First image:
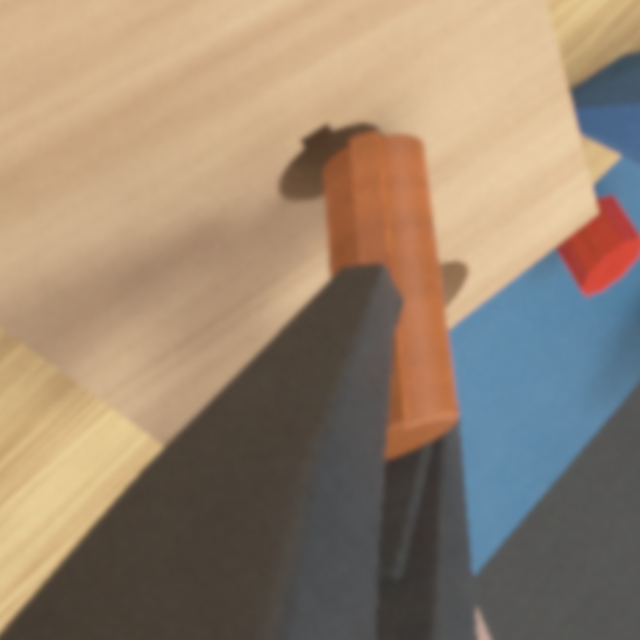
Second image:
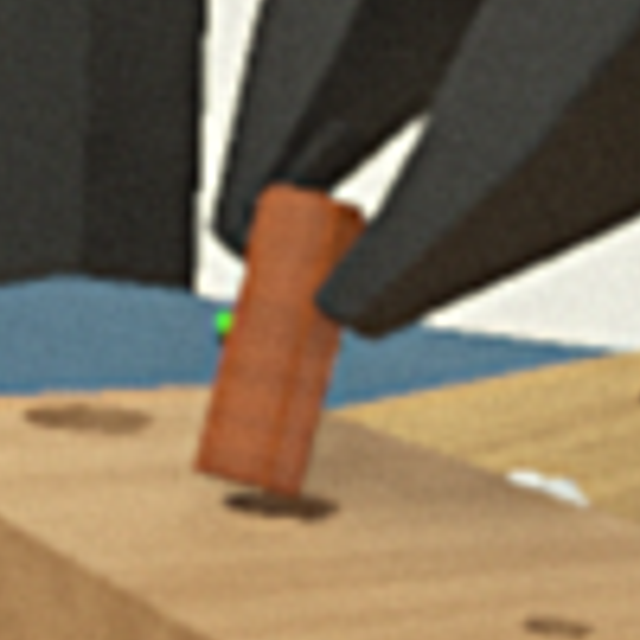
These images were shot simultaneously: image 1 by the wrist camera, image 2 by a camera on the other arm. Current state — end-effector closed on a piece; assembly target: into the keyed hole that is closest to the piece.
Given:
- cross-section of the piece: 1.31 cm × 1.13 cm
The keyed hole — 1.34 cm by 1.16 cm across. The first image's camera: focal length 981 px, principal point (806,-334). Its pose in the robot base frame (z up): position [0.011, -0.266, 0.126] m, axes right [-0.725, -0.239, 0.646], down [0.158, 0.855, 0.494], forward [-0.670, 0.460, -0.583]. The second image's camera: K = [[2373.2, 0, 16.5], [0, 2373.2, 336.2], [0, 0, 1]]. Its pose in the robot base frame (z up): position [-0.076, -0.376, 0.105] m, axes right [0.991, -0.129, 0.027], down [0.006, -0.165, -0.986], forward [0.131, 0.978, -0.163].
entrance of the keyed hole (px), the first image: (331,162)
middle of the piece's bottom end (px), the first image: (374,155)
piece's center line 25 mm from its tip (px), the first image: (396,392)
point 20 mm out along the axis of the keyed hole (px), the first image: (398,307)
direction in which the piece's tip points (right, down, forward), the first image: [-0.37, -0.69, 0.63]
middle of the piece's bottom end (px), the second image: (245,484)
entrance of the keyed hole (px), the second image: (281,504)
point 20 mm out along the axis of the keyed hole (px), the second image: (290,309)
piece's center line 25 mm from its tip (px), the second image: (306,246)
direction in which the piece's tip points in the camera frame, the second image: [-0.26, 0.96, -0.09]
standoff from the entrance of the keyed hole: 2.4 mm
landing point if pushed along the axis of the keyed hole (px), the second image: (244,507)
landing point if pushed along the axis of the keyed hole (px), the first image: (367,140)
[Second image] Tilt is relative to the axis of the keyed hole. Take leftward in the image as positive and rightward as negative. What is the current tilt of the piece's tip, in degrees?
12°
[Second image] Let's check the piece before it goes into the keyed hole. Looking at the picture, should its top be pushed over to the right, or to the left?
Left
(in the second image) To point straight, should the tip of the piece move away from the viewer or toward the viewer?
away
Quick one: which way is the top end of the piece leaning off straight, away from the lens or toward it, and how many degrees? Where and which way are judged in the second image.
Away from the lens, 16°
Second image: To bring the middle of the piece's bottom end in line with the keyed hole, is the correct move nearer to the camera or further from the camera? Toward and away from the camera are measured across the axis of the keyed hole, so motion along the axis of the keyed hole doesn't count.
further
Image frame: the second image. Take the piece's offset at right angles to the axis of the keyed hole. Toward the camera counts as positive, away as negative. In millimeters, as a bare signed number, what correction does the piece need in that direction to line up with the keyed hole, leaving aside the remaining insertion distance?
-2.0
